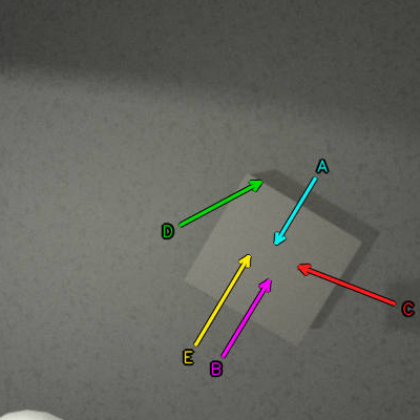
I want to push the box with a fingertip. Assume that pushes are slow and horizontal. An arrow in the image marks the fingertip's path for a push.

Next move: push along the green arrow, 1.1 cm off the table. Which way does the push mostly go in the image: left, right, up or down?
right

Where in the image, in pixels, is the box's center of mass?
[270, 257]

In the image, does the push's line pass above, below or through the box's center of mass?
Above it

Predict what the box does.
It slides, and turns clockwise by about 25° (seen from above).
